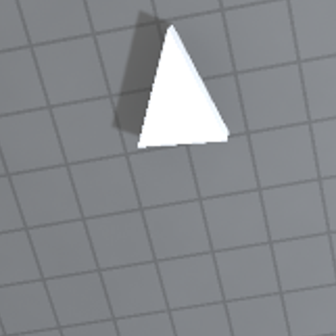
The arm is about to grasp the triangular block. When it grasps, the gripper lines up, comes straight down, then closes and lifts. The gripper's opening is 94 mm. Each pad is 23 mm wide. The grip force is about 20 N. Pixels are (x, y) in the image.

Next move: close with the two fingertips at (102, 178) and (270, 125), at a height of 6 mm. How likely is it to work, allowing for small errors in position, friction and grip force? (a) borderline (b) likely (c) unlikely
a
